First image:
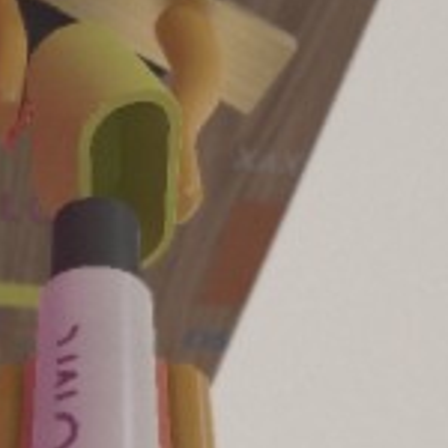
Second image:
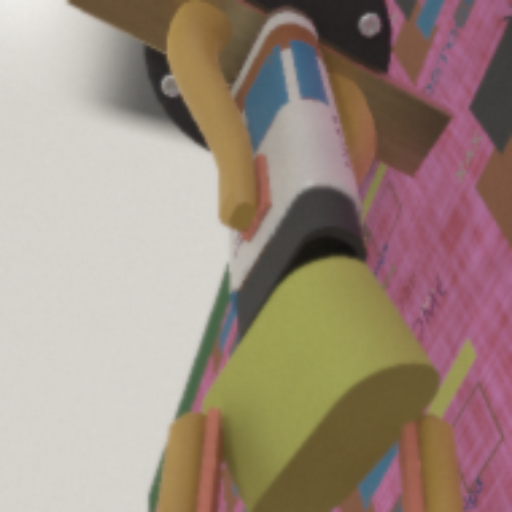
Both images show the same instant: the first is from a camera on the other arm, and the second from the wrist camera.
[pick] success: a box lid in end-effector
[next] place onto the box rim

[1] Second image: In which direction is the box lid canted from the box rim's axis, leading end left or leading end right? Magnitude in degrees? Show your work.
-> Leading end at [284, 347]
10 mm back along its center line: [316, 405]
If it were straight, that would be at [289, 397]
The difference has a component of 25.4 px right
At about 8.1 px/mm, that's 25.4 / 8.1 = 3.1 mm
Its rear end leans asin(3.1 / 10) = 18° that way, so its leading end points left
Final answer: 18° left
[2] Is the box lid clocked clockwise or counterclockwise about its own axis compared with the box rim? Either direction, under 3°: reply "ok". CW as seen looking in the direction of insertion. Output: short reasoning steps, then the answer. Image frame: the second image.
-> Across its leading end, its midline runs from [229, 425] to [348, 257]
Matched to the box rim, that would run from [229, 426] to [348, 257]
So it's rolled about 0°
Final answer: ok
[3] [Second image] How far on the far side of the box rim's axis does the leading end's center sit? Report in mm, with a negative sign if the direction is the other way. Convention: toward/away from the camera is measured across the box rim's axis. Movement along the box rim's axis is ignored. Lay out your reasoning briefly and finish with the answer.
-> The second image: leading end at [284, 347], box rim at [300, 303]
The first image: leading end at [129, 191], box rim at [95, 279]
Let g be the gap along the axis, d the offset away from the second image's camera, and s the offset to the right in the second image
s ≈ -2.9 mm
In the second image it looks 5.4 mm out along the axis: 0.57 g + 0.82 d + 0.02 s = 5.4
In the first image it looks 11.8 mm out along the axis: 0.72 g - 0.58 d + 0.4 s = 11.8
Solving: g = 15.0 mm, d = -3.8 mm
Final answer: -3.8
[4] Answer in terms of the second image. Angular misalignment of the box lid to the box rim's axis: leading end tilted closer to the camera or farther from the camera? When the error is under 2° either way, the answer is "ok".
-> Closer
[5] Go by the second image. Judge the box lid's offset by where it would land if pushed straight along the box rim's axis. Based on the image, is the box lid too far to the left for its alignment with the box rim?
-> Yes
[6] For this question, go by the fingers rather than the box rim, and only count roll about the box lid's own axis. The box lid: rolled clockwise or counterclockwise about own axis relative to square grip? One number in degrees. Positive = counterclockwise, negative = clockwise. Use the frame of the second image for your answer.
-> -33
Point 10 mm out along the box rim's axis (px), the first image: [95, 225]
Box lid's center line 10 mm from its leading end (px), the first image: [99, 150]
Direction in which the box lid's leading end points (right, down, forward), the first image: [0.40, 0.65, -0.64]
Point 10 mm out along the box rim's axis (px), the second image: [306, 344]
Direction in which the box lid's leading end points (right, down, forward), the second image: [-0.41, -0.74, 0.54]
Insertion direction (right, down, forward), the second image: [-0.08, -0.63, 0.77]
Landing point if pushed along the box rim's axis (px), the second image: [278, 284]
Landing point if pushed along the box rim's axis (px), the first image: [132, 270]
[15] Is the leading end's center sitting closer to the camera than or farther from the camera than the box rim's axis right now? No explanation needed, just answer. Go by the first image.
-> Closer
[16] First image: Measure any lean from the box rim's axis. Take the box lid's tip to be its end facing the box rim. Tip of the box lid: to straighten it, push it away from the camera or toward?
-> Away
